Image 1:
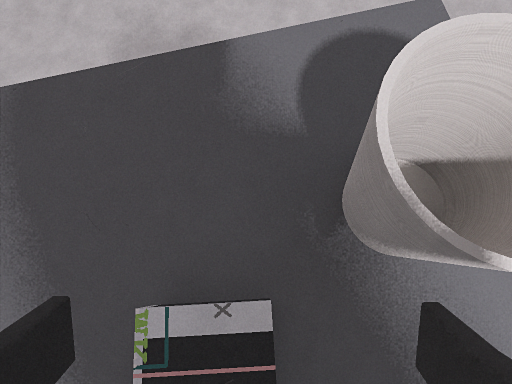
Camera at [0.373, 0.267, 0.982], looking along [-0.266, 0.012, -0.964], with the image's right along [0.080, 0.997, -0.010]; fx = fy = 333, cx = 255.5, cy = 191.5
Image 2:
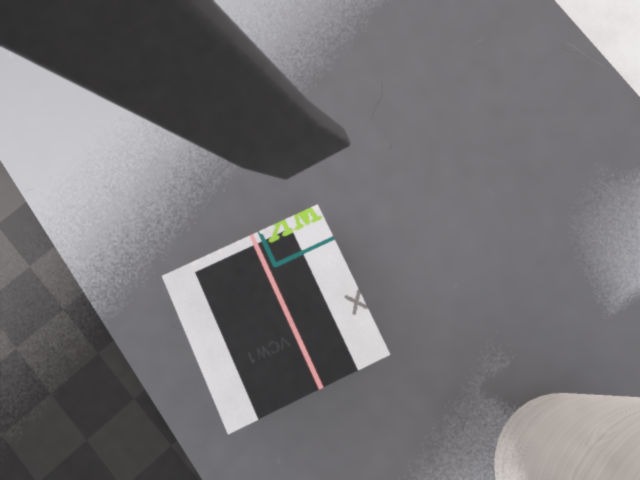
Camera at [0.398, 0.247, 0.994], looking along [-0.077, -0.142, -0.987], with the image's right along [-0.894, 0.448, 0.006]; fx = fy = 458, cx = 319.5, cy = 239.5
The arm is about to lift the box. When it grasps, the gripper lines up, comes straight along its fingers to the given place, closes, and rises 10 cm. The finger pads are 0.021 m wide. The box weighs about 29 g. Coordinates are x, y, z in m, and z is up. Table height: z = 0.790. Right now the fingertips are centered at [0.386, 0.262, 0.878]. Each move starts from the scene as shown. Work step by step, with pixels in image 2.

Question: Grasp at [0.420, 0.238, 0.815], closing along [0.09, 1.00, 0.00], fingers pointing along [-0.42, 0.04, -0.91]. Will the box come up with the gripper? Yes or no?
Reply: Open fingertips: [213, 199] and [303, 448]
Their height above the table: 0.025 m
Way in: clear.
The fingers overlap it by 0.008 m from their tips.
Width at the pads: 0.064 m
Once gripped, the pads press on it about 5° from head-on.
Weight: about 29 g
Center of mass: [277, 314]
The pads can hold that.
Answer: Yes

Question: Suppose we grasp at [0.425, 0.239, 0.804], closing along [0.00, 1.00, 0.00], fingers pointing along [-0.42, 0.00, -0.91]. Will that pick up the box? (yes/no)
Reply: Open fingertips: [198, 218] and [304, 443]
Their height above the table: 0.014 m
Way in: clear.
The fingers overlap it by 0.020 m from their tips.
Width at the pads: 0.063 m
Once gripped, the pads press on it head-on.
Weight: about 29 g
Center of mass: [277, 314]
The pads can hold that.
Answer: yes

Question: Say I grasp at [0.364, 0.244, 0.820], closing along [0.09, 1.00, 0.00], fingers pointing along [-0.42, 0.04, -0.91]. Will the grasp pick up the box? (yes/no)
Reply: Open fingertips: [345, 150] and [448, 397]
Their height above the table: 0.030 m
Way in: clear.
Between the pads: nothing. They close 0.003 m to the side of it.
Answer: no
